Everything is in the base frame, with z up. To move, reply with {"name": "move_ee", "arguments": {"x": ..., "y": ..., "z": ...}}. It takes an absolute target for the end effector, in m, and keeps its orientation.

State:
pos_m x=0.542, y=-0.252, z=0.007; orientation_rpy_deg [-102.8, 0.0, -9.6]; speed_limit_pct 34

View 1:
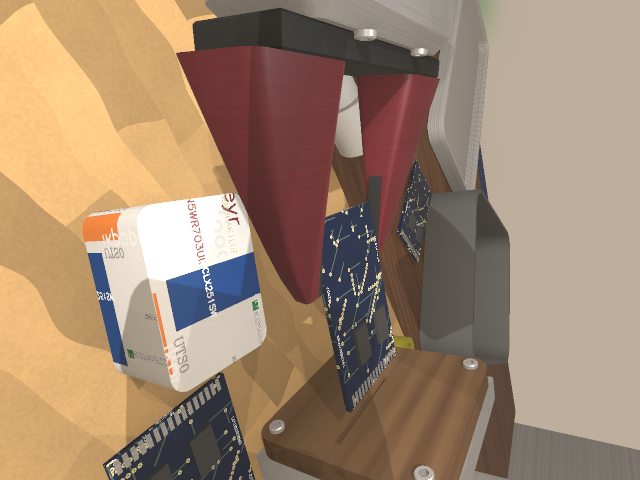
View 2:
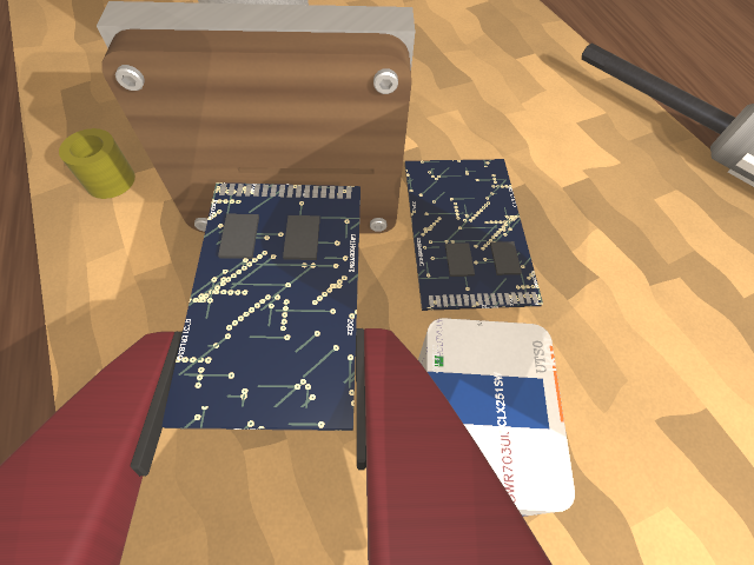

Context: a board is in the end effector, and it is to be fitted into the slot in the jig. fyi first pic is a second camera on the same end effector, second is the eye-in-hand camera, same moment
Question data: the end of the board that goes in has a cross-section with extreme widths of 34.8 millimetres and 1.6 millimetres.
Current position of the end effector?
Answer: x=0.542, y=-0.252, z=0.007
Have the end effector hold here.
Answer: {"name": "move_ee", "arguments": {"x": 0.542, "y": -0.252, "z": 0.007}}
